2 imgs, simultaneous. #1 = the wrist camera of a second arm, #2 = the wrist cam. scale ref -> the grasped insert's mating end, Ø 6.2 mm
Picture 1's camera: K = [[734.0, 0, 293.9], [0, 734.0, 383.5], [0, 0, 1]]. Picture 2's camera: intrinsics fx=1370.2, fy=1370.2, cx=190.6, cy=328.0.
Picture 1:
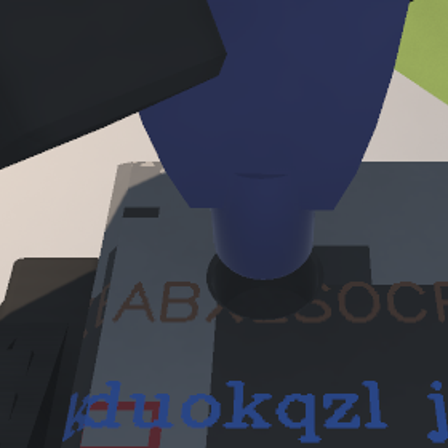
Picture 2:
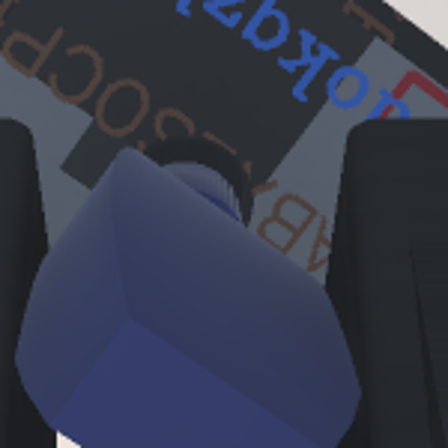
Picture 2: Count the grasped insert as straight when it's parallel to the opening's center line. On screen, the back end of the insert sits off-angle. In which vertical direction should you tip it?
Down
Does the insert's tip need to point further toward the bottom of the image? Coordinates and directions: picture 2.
No
